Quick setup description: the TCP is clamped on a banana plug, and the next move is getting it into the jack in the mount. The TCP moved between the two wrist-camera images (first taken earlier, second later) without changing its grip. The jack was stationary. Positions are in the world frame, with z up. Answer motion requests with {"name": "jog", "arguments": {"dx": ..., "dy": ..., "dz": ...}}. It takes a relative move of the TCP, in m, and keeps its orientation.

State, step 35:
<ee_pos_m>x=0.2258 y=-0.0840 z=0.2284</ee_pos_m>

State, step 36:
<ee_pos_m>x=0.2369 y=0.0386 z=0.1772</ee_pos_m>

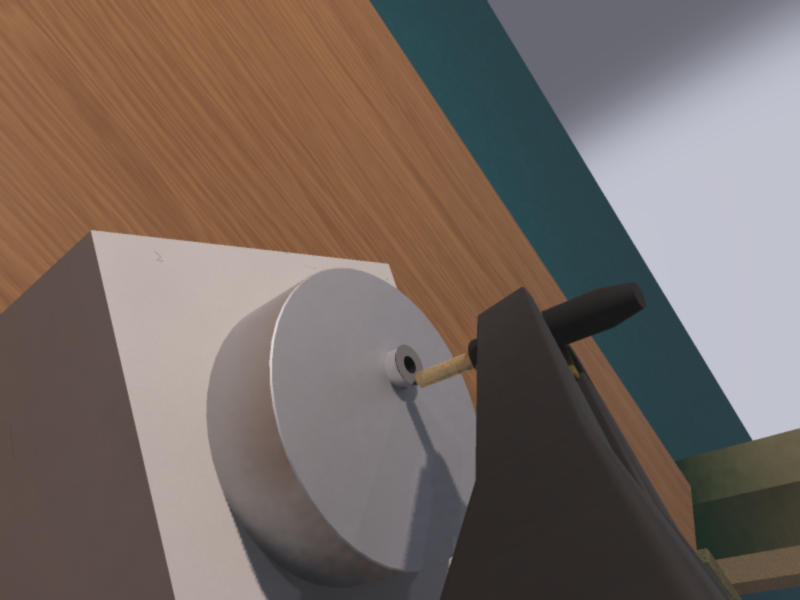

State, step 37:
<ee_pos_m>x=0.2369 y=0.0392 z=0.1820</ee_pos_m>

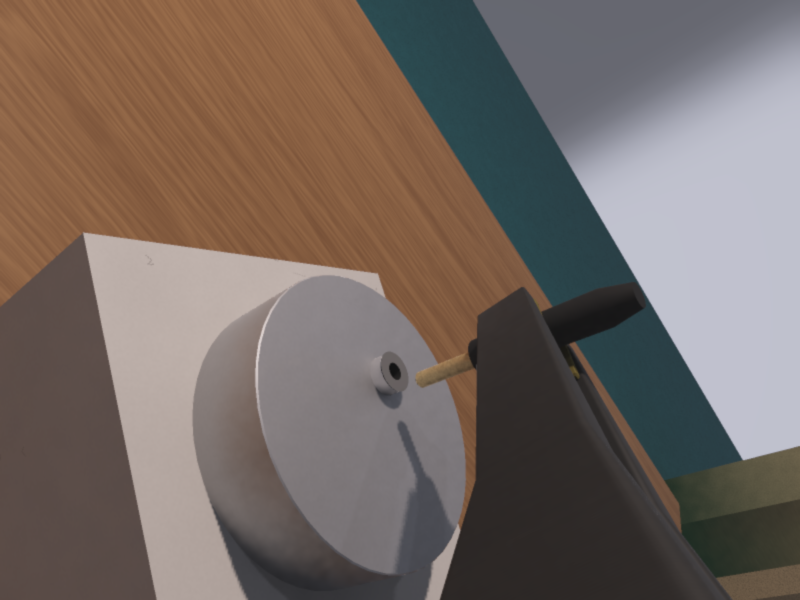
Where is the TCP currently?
x=0.2369 y=0.0392 z=0.1820

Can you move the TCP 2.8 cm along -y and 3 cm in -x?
{"name": "jog", "arguments": {"dx": -0.0300, "dy": -0.0280, "dz": 0.0000}}
